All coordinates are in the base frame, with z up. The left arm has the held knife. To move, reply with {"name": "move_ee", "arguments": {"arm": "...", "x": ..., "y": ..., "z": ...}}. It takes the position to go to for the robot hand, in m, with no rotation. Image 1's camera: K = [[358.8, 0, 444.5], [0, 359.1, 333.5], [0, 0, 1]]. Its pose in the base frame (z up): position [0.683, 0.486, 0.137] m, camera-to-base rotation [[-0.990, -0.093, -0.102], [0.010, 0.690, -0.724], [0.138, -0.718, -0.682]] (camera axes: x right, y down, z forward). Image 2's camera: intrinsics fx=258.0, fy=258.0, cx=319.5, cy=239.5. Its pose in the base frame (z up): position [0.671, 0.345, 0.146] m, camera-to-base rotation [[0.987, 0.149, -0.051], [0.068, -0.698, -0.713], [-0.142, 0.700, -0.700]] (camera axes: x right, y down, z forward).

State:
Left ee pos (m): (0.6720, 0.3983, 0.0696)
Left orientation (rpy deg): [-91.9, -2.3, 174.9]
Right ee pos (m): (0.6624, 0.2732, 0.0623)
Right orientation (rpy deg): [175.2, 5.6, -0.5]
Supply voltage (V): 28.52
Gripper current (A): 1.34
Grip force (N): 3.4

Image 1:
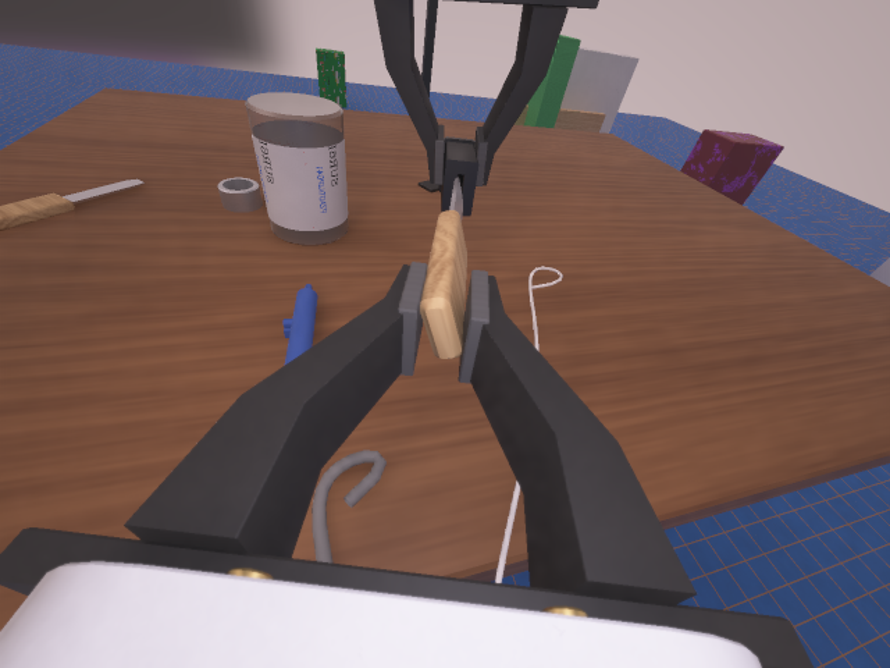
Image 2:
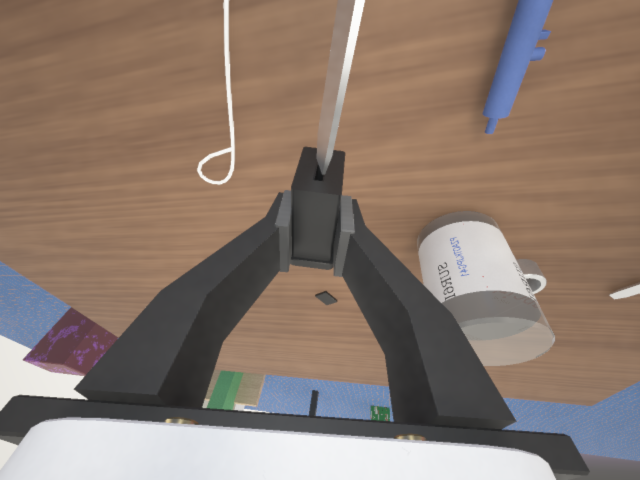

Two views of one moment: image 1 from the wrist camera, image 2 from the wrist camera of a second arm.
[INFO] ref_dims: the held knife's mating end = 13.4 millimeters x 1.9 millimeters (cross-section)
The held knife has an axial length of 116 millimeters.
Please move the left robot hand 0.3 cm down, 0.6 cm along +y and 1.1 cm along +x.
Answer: {"name": "move_ee", "arguments": {"arm": "left", "x": 0.6830, "y": 0.4043, "z": 0.0666}}

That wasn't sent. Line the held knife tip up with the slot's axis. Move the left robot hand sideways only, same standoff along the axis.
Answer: {"name": "move_ee", "arguments": {"arm": "left", "x": 0.6719, "y": 0.3984, "z": 0.0676}}
